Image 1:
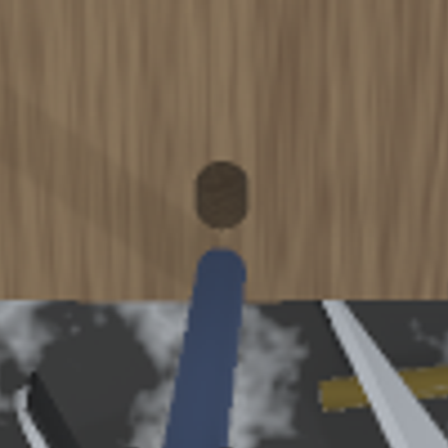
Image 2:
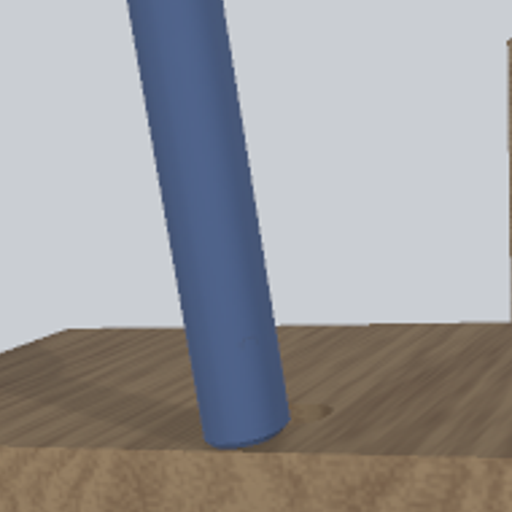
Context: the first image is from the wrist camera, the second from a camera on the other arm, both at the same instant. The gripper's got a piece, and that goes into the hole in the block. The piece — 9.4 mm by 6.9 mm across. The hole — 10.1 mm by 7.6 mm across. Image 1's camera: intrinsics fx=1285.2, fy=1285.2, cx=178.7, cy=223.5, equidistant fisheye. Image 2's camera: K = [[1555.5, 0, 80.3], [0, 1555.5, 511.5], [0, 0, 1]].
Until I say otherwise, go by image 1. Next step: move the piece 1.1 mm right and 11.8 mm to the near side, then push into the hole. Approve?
Not yet. Swing the piece's tail end 6 degrees right and 3 degrees to the near side, pivoting on its tip. Then make that move, and push it straight in.
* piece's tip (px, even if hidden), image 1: (221, 276)
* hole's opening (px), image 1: (222, 195)
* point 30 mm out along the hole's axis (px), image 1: (230, 277)
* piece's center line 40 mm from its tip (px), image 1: (198, 426)
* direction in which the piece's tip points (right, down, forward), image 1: [0.09, -0.39, 0.92]
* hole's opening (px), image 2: (291, 414)
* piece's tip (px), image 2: (248, 435)
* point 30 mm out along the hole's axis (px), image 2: (275, 95)
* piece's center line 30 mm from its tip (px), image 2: (191, 98)
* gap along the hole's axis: 0.5 mm
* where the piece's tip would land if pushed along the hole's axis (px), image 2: (248, 441)
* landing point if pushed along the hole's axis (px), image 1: (221, 275)

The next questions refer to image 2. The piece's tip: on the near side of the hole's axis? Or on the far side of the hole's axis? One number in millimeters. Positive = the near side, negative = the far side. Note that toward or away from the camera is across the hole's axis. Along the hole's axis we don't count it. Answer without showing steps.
11.2

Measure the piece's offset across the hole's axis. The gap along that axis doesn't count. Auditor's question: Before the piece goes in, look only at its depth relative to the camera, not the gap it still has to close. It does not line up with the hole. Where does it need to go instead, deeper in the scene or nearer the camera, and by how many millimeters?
Deeper in the scene, 11.2 mm

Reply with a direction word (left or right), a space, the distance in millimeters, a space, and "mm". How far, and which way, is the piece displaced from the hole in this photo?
left 4.0 mm

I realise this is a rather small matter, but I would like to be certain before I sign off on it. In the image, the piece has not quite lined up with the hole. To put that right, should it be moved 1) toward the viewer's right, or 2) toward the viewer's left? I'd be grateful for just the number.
1
